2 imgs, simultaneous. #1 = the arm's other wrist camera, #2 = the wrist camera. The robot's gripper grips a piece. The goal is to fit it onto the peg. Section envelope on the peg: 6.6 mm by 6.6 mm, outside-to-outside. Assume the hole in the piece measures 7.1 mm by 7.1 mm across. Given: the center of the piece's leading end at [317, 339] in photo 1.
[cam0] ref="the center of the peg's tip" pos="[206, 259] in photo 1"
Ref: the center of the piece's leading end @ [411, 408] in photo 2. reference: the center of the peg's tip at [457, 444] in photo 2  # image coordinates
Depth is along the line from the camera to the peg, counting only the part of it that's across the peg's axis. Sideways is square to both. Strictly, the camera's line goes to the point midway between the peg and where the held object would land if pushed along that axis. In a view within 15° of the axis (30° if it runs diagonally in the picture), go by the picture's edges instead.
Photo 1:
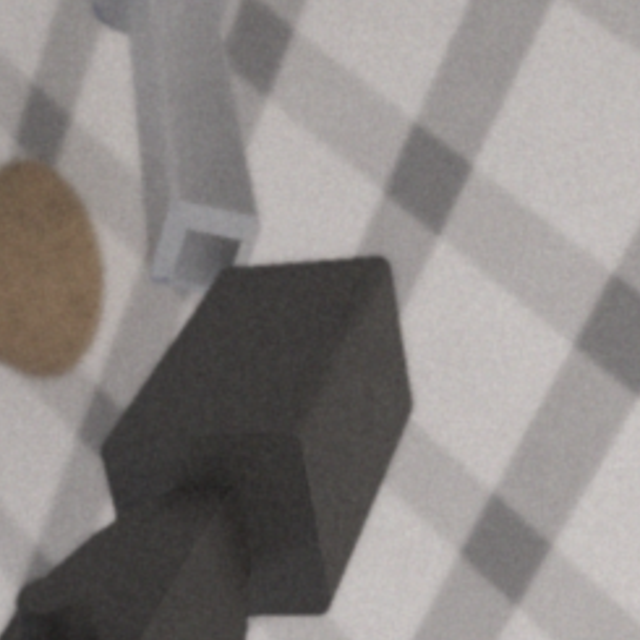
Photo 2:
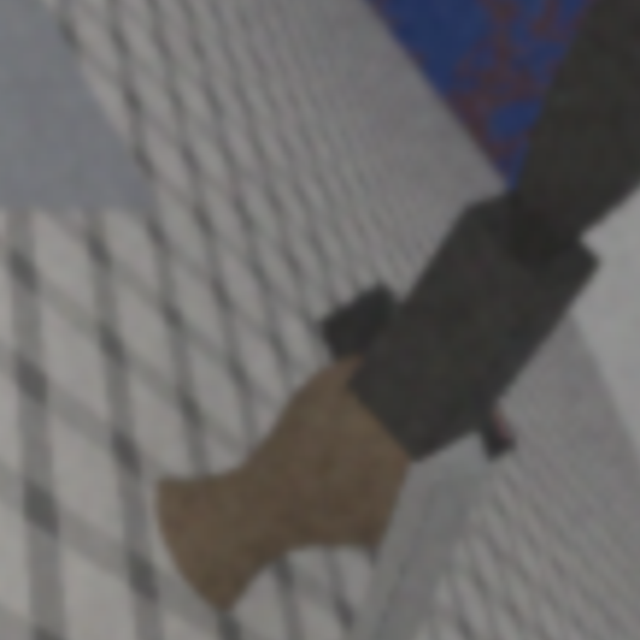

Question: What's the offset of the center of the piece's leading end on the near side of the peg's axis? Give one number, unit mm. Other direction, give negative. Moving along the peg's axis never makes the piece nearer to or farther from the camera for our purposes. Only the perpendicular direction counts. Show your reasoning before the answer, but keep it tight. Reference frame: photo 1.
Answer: Photo 1: leading end at [317, 339], peg at [206, 259]
Photo 2: leading end at [411, 408], peg at [457, 444]
Let g be the gap along the axis, d the offset away from photo 1's camera, and s the offset to the right in photo 1
s ≈ 6.3 mm
In photo 1 it looks 6.3 mm out along the axis: 0.46 g + 0.89 d - 0.05 s = 6.3
In photo 2 it looks -5.9 mm across the axis (right is positive): -0.87 d - 0.49 s = -5.9
Solving: g = 8.1 mm, d = 3.2 mm
=> -3.2
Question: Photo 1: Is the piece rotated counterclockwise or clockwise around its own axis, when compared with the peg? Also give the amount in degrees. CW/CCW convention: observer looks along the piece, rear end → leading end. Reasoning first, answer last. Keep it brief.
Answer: Across its leading end, its midline runs from [233, 345] to [404, 334]
Matched to the peg, that would run from [235, 308] to [400, 372]
So it's rolled about 27° counterclockwise
=> Counterclockwise, 27°
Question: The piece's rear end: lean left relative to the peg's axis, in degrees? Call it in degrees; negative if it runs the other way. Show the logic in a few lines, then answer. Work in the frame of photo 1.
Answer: Leading end at [317, 339]
30 mm back along its center line: [186, 580]
If it were straight, that would be at [382, 620]
The difference has a component of 184.9 px left
At about 19.07 px/mm, that's 184.9 / 19.07 = 9.7 mm
Its rear end leans asin(9.7 / 30) = 19° that way, so its leading end points right
=> 19
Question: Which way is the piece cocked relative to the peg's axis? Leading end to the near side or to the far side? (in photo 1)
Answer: Far side
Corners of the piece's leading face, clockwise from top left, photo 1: [217, 265], [390, 251], [417, 414], [248, 421]
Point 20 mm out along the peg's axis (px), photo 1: [228, 411]
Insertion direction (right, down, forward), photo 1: [0.01, -0.53, 0.85]
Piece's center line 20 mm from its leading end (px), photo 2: [511, 270]
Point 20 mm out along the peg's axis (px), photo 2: [500, 324]
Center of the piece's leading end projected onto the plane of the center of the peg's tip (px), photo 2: [397, 453]
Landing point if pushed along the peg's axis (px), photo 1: [303, 282]
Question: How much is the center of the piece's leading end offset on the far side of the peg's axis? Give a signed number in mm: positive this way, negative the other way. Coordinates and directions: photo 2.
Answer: -3.7
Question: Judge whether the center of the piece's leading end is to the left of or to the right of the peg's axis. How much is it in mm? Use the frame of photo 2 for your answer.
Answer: Left, 6.0 mm
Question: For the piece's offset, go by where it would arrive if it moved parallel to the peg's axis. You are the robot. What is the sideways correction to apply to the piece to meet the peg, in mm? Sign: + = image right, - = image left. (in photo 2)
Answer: +6.0 mm
